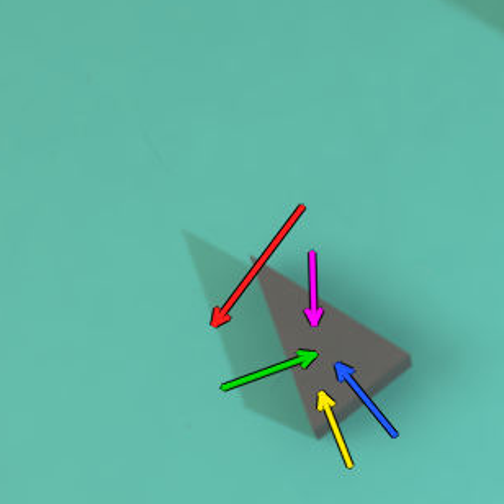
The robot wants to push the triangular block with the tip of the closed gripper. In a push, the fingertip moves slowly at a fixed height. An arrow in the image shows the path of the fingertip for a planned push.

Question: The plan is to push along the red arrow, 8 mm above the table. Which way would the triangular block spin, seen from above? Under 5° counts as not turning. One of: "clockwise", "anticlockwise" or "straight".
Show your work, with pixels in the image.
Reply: The push goes from (301, 207) to (214, 324).
In the image, it goes mostly down.
The center of mass is at (326, 352).
The push's line passes left of the center of mass.
Pushing down, left of the center of mass, turns it counterclockwise.
Answer: anticlockwise
